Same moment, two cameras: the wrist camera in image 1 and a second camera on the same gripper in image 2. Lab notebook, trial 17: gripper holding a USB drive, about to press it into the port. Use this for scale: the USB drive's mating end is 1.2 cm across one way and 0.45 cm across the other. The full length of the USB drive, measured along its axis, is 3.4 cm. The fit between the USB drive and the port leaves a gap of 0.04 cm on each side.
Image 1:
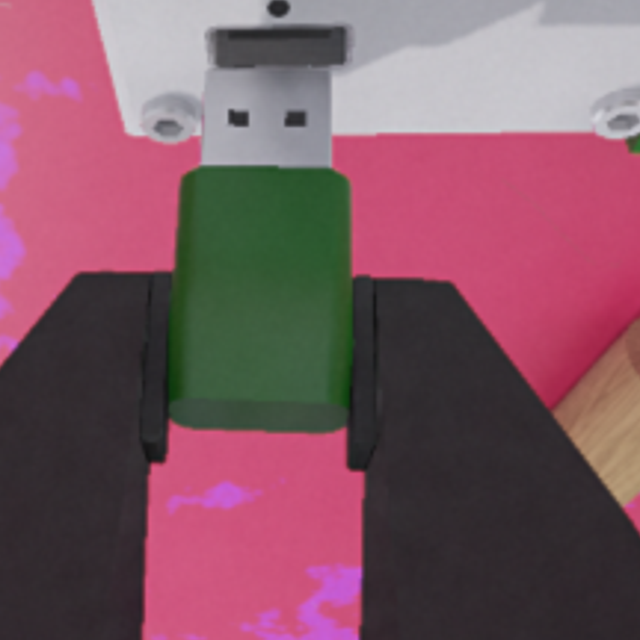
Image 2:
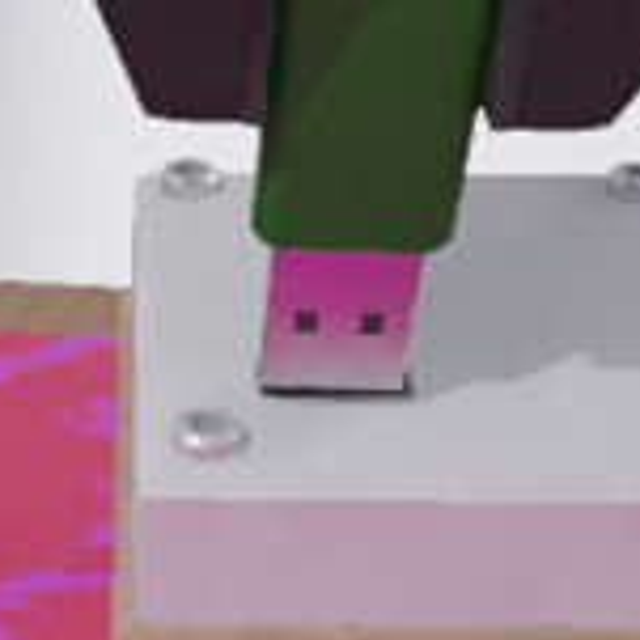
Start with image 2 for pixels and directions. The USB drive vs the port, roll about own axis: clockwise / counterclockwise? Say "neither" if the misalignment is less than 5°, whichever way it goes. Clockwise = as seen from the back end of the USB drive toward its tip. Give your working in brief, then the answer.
Across its tip, its midline runs from [257, 373] to [398, 377]
Matched to the port, that would run from [257, 374] to [398, 376]
So it's rolled about 2° clockwise
Answer: neither
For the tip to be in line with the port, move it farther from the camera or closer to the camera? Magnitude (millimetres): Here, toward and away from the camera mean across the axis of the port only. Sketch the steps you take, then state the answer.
Image 2: tip at [327, 375], port at [334, 379]
Image 1: tip at [267, 84], port at [279, 47]
Let g be the gap along the axis, d the offset away from image 2's camera, and s the offset to the right in image 2
s ≈ -0.6 mm
In image 2 it looks 0.3 mm out along the axis: 0.88 g + 0.48 d = 0.3
In image 1 it looks 3.3 mm out along the axis: 0.76 g - 0.64 d + 0.09 s = 3.3
Solving: g = 1.9 mm, d = -2.9 mm
Answer: Farther, 2.9 mm
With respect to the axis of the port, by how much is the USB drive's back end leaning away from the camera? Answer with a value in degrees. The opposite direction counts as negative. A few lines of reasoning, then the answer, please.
Tip at [327, 375]
20 mm back along its center line: [366, 114]
If it were straight, that would be at [366, 114]
The difference has a component of 0.0 px closer to the camera
At about 5.77 px/mm, that's 0.0 / 5.77 = 0.0 mm
Its back end leans asin(0.0 / 20) = 0° that way
Answer: 0
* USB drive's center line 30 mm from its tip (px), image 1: [258, 370]
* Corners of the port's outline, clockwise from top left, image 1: [209, 29], [349, 26], [346, 64], [213, 67]
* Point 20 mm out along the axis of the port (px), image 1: [274, 231]
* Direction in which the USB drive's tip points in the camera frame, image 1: [0.06, -0.92, 0.38]
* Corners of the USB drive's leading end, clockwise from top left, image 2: [256, 359], [396, 363], [400, 392], [257, 387]
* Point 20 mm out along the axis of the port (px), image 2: [372, 127]
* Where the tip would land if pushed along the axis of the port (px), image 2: [324, 397]
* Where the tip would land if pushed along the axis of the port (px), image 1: [268, 67]
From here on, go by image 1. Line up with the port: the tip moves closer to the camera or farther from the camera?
Closer
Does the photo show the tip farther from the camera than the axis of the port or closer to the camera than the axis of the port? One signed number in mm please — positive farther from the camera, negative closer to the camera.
2.9
